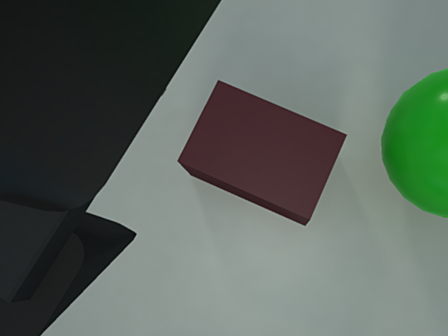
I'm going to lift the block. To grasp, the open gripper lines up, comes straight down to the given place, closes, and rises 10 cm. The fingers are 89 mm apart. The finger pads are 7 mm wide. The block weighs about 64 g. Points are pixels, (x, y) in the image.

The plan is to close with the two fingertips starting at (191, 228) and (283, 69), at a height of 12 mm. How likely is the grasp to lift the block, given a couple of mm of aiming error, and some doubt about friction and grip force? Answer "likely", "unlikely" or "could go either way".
likely
